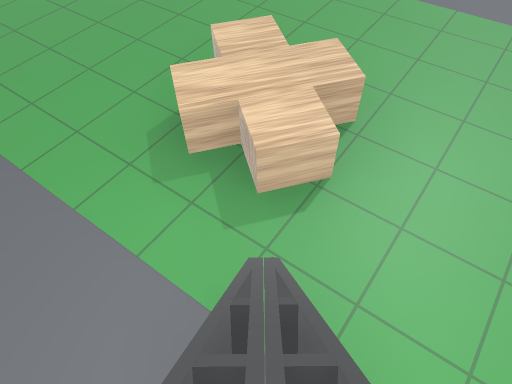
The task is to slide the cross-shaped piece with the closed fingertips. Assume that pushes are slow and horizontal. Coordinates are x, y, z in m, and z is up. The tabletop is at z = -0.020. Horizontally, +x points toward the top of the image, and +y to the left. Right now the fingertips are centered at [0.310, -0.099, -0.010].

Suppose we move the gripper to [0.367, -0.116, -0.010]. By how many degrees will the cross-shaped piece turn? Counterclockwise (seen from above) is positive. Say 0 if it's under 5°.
9
